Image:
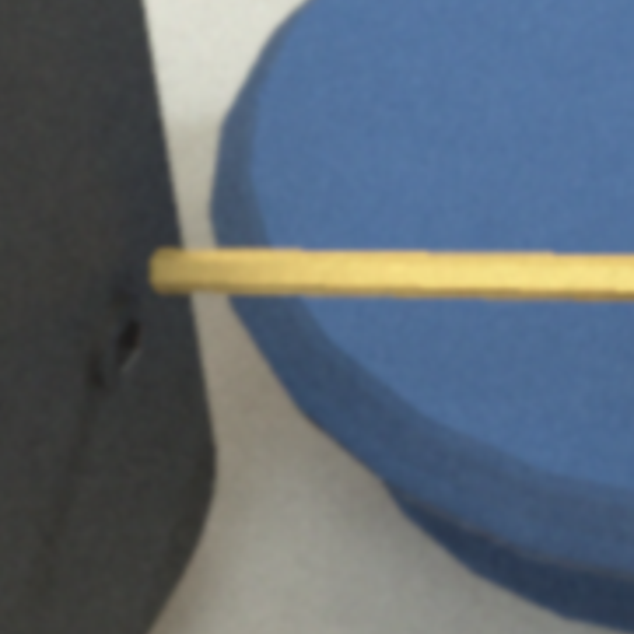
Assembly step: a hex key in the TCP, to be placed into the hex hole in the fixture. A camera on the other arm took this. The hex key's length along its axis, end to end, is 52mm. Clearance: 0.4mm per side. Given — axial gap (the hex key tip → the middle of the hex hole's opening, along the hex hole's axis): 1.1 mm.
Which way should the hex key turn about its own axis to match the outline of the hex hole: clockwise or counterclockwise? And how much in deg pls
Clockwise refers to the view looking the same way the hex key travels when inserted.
Hard to tell from this view: probably between 0° and 38° counterclockwise. I'd look again from closer, or from another side.
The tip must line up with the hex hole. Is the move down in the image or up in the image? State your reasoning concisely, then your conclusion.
Tip at (155, 270), hex hole at (128, 344)
Gap along the axis ≈ 1.1 mm
Pushed straight in, it lands at (142, 266)
Its miss has a component of 78.3 px up in the image
Scale that way ≈ 13.85 px/mm
Offset = 78.3 / 13.85 = 5.7 mm
Answer: Down
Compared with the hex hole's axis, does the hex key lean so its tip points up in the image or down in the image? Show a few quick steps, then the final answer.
Tip at (155, 270)
30 mm back along its center line: (571, 277)
If it were straight, that would be at (549, 389)
The difference has a component of 114.7 px up in the image
At about 14.75 px/mm, that's 114.7 / 14.75 = 7.8 mm
Its back end leans asin(7.8 / 30) = 15° that way, so its tip points down in the image
Answer: Down
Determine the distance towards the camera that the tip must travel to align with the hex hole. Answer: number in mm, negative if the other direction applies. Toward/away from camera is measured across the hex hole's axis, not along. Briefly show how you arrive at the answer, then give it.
Tip at (155, 270), hex hole at (128, 344)
Gap along the axis ≈ 1.1 mm
Pushed straight in, it lands at (142, 266)
Its miss has a component of 10.2 px towards the camera
Scale that way ≈ 5.71 px/mm
Offset = 10.2 / 5.71 = 1.8 mm
Answer: -1.8
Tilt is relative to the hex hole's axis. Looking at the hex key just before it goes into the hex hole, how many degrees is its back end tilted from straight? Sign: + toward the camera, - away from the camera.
-3°
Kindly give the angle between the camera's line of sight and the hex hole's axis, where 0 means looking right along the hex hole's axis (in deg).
66°
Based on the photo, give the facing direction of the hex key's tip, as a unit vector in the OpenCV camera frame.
[-0.97, -0.01, 0.23]
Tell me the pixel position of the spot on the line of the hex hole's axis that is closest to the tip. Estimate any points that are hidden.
(141, 348)
